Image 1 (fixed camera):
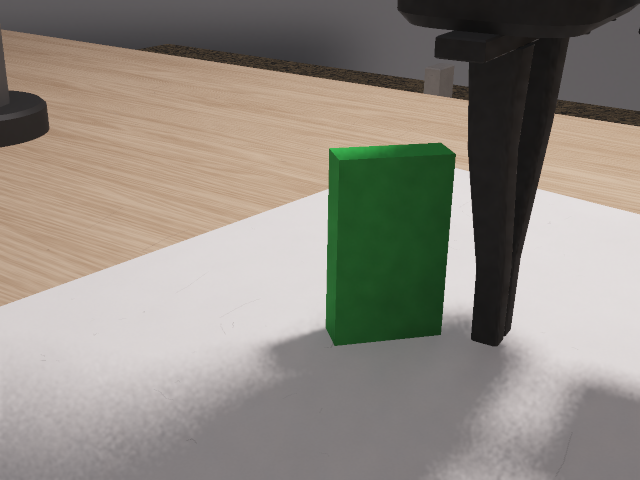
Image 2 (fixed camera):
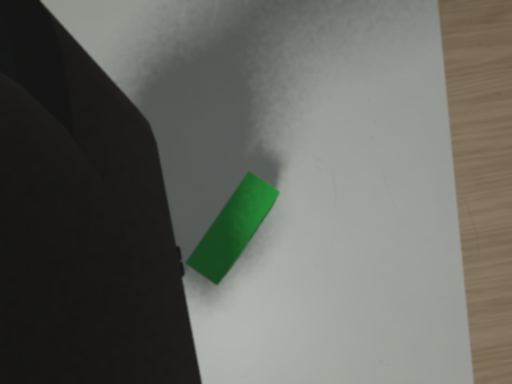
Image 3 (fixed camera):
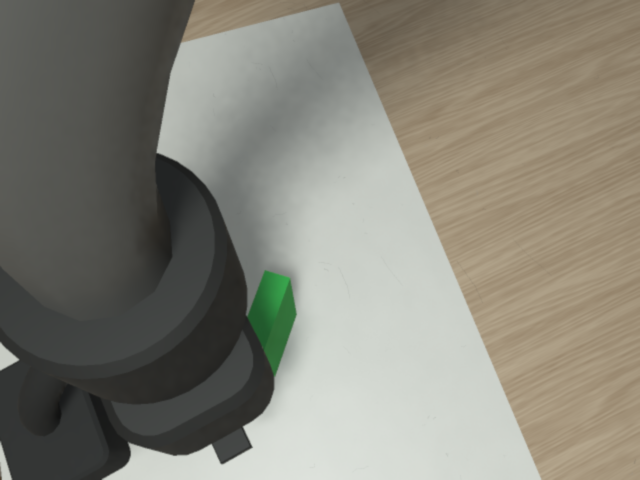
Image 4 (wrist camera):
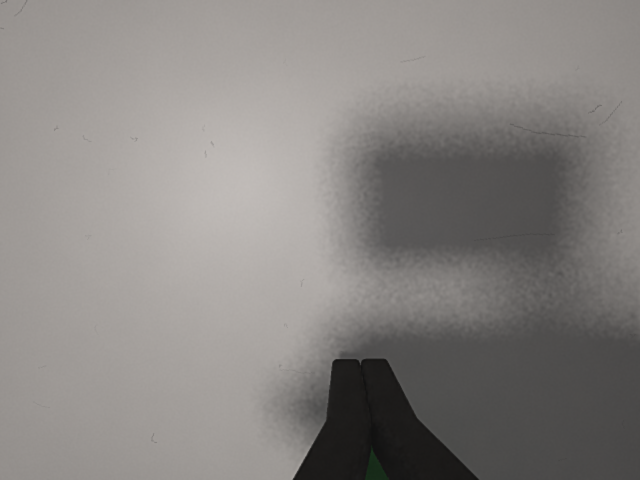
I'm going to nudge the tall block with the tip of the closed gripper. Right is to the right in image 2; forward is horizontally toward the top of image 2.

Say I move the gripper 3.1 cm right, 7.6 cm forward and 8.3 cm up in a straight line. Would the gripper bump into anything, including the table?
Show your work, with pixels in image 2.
Path of the gripper's tip: (173, 262) to (213, 58)
Height above the table: 0.6 cm to 8.9 cm
Nothing is in the way.
Answer: No.
